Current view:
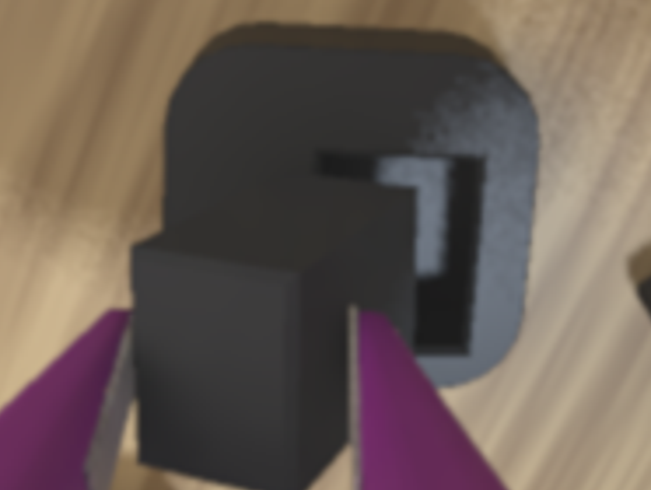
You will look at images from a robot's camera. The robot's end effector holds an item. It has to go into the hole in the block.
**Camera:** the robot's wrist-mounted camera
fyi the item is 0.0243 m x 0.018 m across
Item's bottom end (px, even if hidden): (350, 269)
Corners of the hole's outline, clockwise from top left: (320, 156), (479, 162), (463, 350), (311, 345)
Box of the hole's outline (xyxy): [311, 156, 479, 350]
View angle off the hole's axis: 21°
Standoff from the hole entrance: 3.7 mm
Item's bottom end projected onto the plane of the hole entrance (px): (349, 259)
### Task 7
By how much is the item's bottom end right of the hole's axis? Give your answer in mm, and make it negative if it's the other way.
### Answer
-5.8
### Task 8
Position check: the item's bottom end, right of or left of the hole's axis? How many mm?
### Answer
5.8 mm left
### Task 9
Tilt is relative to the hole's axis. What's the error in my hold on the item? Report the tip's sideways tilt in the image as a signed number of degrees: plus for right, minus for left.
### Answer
21°
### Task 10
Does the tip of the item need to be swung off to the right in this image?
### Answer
No.
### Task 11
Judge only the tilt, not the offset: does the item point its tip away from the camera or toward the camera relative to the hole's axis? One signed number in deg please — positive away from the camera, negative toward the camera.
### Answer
+6
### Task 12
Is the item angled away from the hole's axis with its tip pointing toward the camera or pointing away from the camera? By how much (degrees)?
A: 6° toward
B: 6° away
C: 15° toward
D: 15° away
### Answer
B
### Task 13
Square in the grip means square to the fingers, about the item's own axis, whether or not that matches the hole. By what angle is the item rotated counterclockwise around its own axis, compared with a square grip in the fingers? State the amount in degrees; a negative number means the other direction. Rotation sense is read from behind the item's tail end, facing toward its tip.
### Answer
-1
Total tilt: 22°
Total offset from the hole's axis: 5.8 mm
